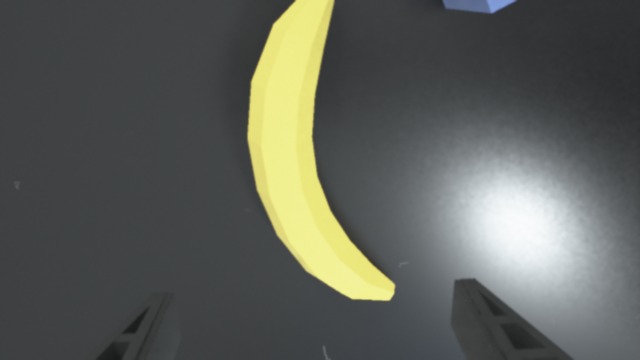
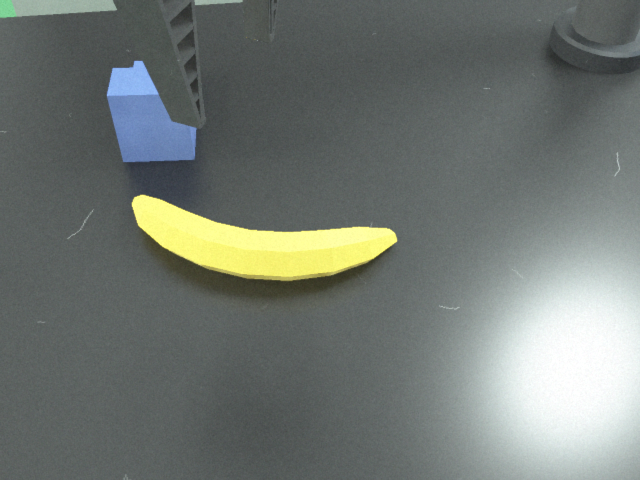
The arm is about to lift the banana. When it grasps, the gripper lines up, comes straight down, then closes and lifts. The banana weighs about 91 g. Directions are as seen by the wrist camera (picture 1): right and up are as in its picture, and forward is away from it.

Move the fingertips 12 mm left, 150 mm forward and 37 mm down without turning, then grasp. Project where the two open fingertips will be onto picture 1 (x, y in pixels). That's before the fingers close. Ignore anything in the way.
[235, 303] and [361, 297]

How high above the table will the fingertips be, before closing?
8 mm

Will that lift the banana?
No

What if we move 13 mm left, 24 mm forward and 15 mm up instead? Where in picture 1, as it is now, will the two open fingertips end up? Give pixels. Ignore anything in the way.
[161, 246] and [392, 236]

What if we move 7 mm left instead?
[150, 314] and [424, 302]
